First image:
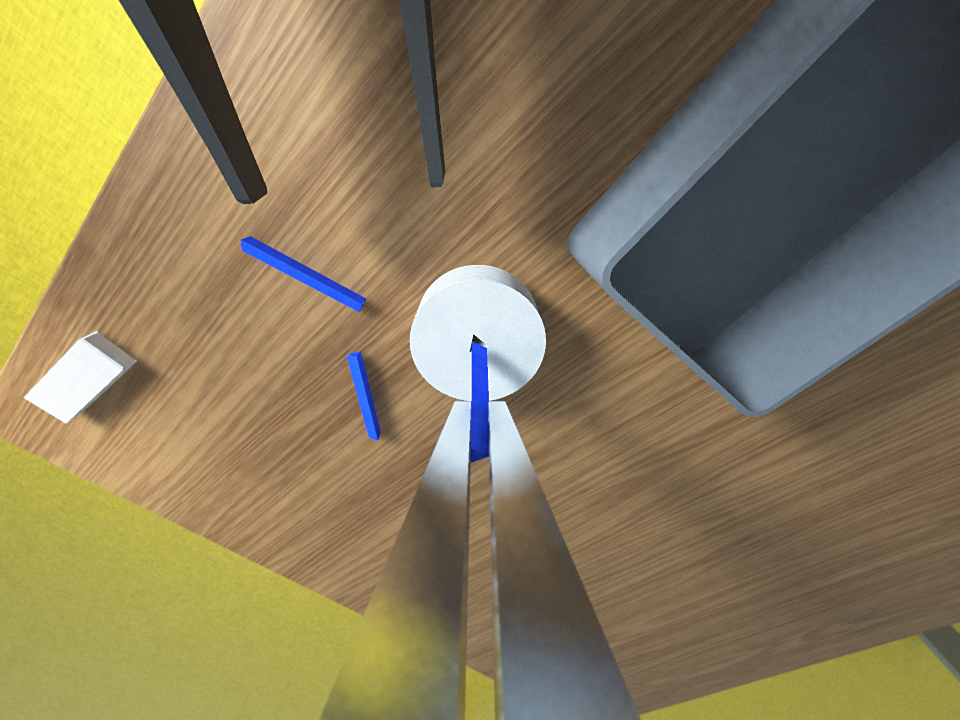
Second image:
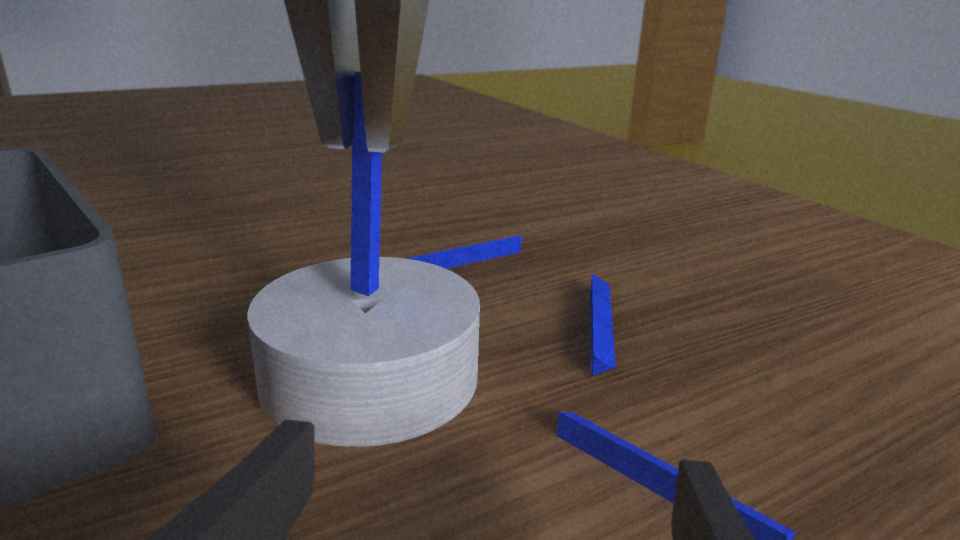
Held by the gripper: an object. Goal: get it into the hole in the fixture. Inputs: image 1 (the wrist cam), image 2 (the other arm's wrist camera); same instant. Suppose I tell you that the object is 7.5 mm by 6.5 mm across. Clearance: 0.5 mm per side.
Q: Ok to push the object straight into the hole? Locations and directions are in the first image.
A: Not yet. Tilt the object's back end 11° nearer to the camera, pivoting on its tip. Roll it 12° clockwise, as seen from its back end. Then slide it straight in.
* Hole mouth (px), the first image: (477, 344)
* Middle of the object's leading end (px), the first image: (476, 347)
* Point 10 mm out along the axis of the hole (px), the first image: (477, 355)
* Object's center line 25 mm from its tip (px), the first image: (477, 388)
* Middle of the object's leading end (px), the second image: (366, 292)
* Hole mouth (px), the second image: (366, 303)
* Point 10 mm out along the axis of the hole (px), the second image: (364, 269)
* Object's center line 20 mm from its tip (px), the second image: (367, 217)
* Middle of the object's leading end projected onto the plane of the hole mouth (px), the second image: (366, 304)
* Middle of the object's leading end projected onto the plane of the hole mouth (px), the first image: (476, 343)
